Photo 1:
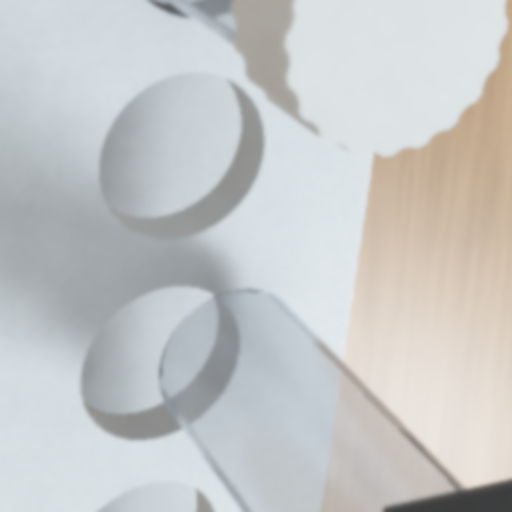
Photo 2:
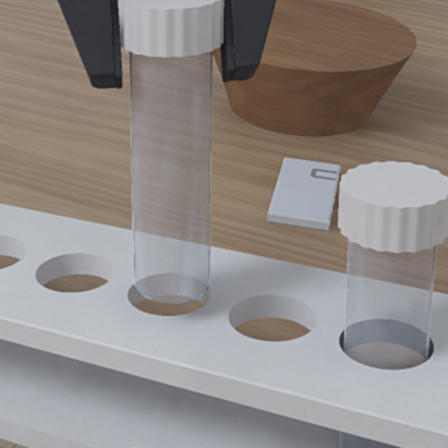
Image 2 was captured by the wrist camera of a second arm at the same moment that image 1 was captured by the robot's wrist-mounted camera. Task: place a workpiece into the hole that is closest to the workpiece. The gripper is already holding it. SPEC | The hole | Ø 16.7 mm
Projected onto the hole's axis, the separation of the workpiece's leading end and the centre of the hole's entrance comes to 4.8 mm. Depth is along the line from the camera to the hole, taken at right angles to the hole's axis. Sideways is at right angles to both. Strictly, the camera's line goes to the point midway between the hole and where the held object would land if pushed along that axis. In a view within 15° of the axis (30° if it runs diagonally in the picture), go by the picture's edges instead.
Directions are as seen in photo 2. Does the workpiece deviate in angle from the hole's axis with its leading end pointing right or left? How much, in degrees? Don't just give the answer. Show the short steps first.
Leading end at [171, 286]
50 mm back along its center line: [170, 38]
If it were straight, that would be at [164, 41]
The difference has a component of 6.9 px right
At about 5.69 px/mm, that's 6.9 / 5.69 = 1.2 mm
Its tail end leans asin(1.2 / 50) = 1° that way, so its leading end points left
Answer: 1° left
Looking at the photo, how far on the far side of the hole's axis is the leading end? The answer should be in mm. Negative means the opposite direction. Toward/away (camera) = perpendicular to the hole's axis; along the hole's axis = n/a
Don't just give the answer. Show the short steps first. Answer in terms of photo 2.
Photo 2: leading end at [171, 286], hole at [168, 293]
Photo 1: leading end at [227, 354], hole at [162, 364]
Let g be the gap along the axis, d the offset away from photo 2's camera, and s the offset to the right in photo 2
s ≈ 0.6 mm
In photo 2 it looks 1.4 mm out along the axis: 0.86 g + 0.51 d = 1.4
In photo 1 it looks 5.2 mm across the axis (right is positive): -0.98 d + 0.2 s = 5.2
Solving: g = 4.7 mm, d = -5.2 mm
Answer: -5.2
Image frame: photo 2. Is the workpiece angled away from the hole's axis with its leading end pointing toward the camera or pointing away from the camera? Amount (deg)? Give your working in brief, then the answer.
If it were straight, the workpiece would be seen about 59° from end-on
It's seen about 61° from end-on
Its tail end leans 61 - 59 = 2° away from the camera, so its leading end points toward the camera
Answer: 2° toward
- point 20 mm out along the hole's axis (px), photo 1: [254, 476]
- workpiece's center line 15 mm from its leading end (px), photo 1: [296, 436]
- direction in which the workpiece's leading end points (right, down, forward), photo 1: [-0.50, -0.30, 0.81]
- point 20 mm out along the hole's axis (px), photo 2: [165, 204]
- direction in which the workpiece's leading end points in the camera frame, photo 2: [0.04, 0.92, 0.39]
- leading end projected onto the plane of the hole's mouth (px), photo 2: [172, 307]
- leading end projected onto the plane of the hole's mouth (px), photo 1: [207, 331]
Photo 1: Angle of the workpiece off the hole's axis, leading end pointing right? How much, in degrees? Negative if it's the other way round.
1
